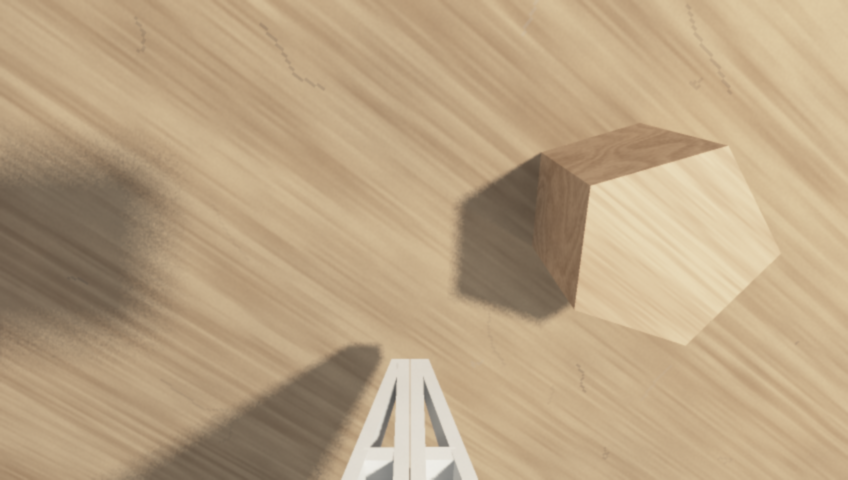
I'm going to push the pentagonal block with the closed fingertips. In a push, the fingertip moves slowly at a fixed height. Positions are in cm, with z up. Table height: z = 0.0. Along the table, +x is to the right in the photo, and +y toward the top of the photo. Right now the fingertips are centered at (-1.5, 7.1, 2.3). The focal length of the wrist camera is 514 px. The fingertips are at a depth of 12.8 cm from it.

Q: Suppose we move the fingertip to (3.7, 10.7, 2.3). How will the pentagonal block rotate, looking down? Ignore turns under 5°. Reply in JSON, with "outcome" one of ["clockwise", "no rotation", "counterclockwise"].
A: {"outcome": "no rotation"}
